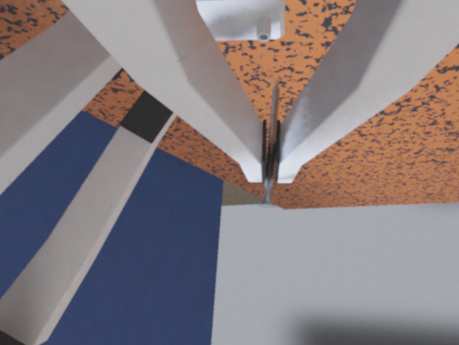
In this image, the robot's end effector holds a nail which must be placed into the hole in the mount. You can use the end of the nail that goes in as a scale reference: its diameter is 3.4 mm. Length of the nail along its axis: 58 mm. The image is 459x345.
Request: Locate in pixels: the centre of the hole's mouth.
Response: (263, 37)

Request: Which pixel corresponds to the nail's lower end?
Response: (276, 81)

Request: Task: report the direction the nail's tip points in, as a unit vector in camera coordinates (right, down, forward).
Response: [0.08, -0.93, 0.35]

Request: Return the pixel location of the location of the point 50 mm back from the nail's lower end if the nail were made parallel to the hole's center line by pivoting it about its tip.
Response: (274, 187)

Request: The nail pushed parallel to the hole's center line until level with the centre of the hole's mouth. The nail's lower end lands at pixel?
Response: (277, 62)

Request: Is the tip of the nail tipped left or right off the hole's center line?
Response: Right

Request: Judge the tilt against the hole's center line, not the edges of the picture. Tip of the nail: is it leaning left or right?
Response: Right.

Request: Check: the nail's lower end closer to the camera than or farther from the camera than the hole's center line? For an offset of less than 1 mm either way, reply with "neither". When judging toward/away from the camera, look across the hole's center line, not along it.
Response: Farther

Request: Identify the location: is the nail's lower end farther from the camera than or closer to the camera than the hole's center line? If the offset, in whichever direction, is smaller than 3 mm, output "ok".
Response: Farther
